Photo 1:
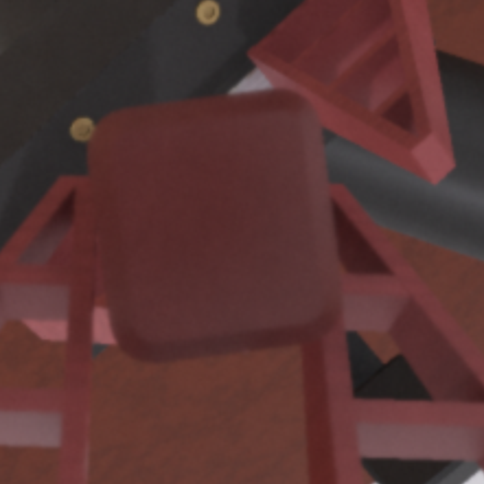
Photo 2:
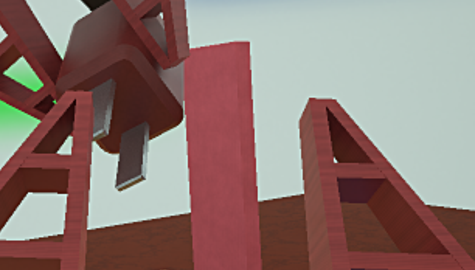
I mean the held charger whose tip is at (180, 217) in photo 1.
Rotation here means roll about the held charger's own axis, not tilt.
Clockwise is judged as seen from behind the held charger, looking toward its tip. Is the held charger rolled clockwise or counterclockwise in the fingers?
counterclockwise
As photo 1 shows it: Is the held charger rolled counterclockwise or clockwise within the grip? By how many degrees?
counterclockwise, 9.5 degrees
